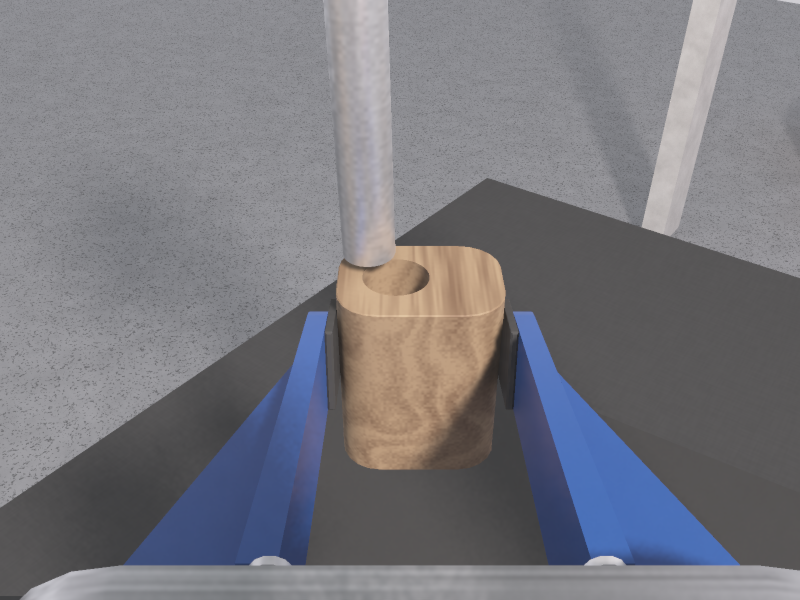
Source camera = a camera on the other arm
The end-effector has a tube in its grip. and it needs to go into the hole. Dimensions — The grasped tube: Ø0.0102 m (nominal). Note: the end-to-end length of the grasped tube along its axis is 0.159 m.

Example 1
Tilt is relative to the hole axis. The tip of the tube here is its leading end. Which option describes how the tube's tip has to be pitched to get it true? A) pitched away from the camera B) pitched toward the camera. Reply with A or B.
B

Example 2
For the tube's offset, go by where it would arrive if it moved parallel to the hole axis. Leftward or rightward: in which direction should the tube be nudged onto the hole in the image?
Rightward

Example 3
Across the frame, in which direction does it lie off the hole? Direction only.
left

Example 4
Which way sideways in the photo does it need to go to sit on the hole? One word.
right

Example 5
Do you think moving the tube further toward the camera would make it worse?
No

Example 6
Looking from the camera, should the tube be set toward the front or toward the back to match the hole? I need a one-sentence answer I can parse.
It should be set toward the front.

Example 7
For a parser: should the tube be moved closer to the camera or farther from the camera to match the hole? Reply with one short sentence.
It should be moved closer to the camera.
